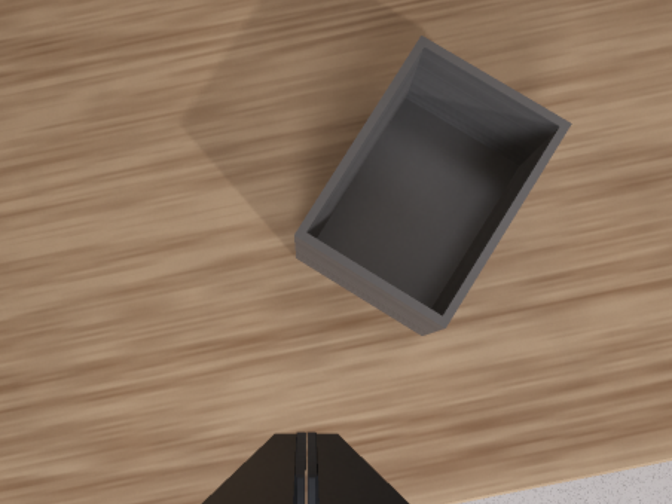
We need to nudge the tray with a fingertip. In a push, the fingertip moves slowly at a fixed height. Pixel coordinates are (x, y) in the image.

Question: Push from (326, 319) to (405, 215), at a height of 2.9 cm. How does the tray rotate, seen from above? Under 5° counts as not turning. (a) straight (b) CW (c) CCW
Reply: a
